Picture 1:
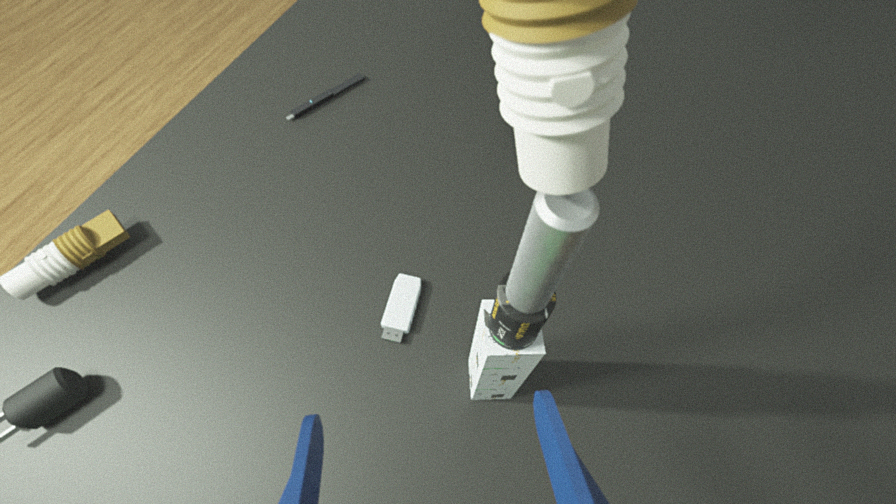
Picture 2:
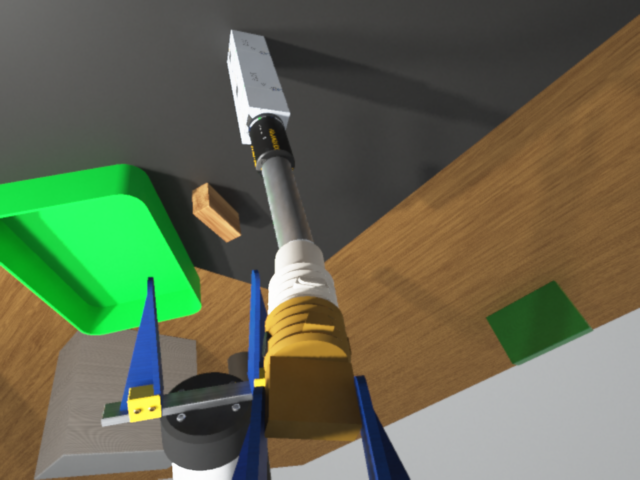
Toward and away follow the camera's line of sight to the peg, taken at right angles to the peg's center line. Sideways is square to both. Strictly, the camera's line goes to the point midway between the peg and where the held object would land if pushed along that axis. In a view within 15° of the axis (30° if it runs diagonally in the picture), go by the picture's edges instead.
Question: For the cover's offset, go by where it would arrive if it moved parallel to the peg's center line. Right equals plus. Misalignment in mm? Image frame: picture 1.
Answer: -4.9 mm
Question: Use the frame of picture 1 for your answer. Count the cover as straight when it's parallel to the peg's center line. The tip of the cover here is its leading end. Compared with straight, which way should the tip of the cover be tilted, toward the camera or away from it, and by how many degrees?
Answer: Away from the camera, 7°
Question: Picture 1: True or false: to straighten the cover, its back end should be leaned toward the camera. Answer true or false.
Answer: true
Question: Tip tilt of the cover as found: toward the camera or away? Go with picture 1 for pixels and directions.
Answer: As found, the tip is tilted 7° toward the camera.
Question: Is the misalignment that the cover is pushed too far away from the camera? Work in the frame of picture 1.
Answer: Yes
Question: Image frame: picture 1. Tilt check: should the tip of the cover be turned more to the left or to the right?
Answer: left
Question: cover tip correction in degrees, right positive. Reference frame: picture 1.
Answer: -17
